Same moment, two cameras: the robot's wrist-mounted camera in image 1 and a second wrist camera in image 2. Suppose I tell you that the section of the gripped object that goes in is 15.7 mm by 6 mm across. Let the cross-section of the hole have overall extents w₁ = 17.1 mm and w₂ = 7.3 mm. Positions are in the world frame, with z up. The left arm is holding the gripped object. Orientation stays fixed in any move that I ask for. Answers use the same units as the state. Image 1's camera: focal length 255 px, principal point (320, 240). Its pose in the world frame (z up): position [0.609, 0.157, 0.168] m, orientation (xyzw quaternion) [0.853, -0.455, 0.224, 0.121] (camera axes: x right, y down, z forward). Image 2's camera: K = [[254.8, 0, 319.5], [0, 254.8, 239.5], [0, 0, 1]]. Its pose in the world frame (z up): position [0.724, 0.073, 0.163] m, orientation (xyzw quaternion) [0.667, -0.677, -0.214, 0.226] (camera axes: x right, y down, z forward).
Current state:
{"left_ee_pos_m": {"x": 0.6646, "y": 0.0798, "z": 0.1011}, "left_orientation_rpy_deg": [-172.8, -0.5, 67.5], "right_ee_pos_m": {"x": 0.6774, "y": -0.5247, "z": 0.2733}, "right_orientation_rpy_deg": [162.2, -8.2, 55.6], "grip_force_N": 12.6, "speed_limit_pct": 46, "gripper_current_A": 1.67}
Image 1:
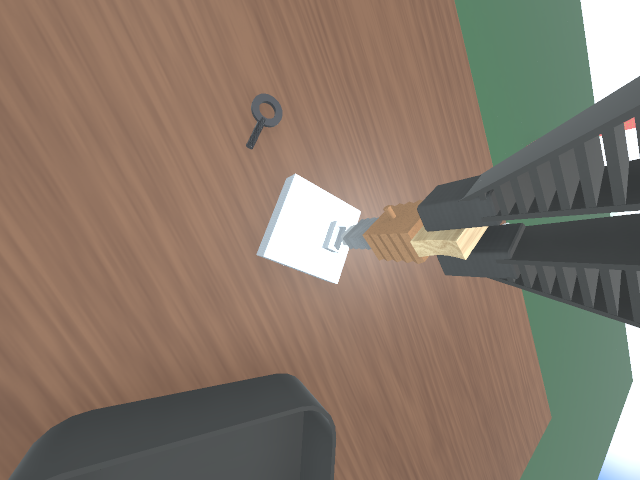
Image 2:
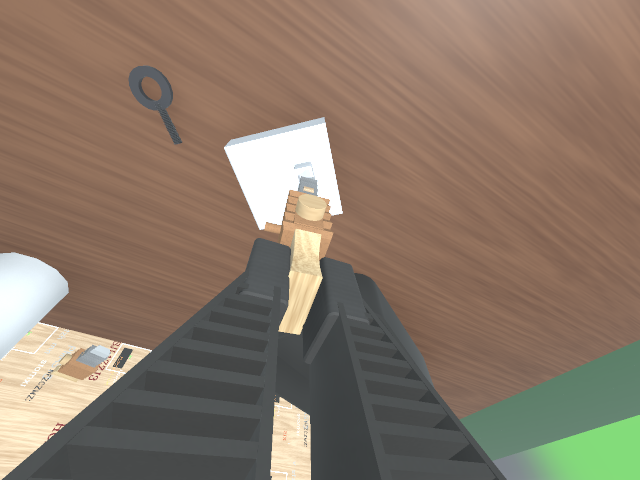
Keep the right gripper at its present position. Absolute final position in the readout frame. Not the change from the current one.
{"x": 0.6774, "y": -0.5247, "z": 0.2733}
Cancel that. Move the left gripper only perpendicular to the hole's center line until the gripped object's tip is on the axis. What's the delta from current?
{"x": -0.0018, "y": -0.0002, "z": 0.0000}
